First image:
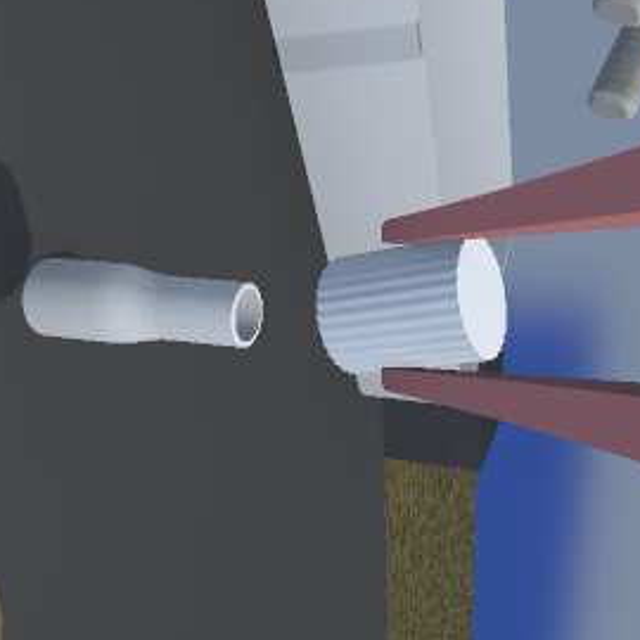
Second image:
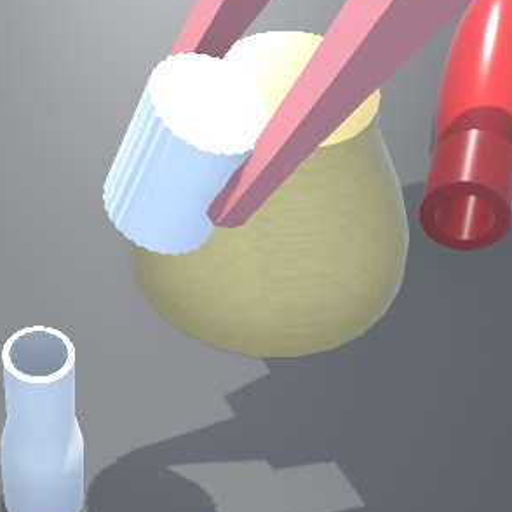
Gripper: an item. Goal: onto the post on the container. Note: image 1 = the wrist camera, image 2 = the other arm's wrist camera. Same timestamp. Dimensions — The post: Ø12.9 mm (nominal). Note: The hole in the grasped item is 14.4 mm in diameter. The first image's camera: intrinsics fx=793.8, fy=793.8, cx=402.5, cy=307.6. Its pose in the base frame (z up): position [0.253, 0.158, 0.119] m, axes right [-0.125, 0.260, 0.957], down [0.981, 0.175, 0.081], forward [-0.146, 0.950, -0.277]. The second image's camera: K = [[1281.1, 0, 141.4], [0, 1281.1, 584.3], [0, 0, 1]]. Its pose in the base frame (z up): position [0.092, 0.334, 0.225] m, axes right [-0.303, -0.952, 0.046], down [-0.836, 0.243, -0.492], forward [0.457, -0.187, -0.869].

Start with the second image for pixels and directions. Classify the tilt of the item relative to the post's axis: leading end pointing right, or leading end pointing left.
Left
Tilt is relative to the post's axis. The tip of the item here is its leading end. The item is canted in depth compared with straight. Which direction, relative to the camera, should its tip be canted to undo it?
Toward the camera
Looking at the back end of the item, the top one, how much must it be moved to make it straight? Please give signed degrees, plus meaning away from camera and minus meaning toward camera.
+5°
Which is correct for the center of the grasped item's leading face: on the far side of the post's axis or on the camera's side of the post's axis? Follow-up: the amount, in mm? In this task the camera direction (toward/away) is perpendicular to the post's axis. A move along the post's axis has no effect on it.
Far side, 7 mm
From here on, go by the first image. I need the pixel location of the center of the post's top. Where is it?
[248, 315]
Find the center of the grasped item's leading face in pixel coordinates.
[349, 314]
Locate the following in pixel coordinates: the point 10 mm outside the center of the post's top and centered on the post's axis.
[295, 319]
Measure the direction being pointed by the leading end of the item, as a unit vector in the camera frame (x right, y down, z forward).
[-0.88, 0.12, 0.46]
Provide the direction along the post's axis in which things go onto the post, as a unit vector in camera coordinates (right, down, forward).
[-0.96, -0.08, 0.28]
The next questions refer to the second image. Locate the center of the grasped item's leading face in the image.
[158, 206]
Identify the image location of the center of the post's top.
[38, 353]
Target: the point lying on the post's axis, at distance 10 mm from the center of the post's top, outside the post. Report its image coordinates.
[37, 315]
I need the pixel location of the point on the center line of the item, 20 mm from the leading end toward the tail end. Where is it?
[202, 119]
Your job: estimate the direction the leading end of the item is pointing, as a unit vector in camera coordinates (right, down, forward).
[-0.31, 0.39, 0.86]
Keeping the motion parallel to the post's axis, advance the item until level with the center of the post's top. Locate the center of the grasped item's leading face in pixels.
[149, 324]
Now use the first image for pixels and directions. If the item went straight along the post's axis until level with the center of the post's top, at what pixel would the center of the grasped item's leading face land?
[192, 300]
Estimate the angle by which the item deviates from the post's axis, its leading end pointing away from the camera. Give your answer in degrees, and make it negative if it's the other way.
12
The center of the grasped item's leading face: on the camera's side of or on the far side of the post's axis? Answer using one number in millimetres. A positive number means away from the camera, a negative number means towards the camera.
-21
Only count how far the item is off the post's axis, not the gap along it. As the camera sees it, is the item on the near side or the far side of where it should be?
the near side
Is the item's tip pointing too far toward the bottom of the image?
Yes
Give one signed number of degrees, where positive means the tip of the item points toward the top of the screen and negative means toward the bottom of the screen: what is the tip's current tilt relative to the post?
-11
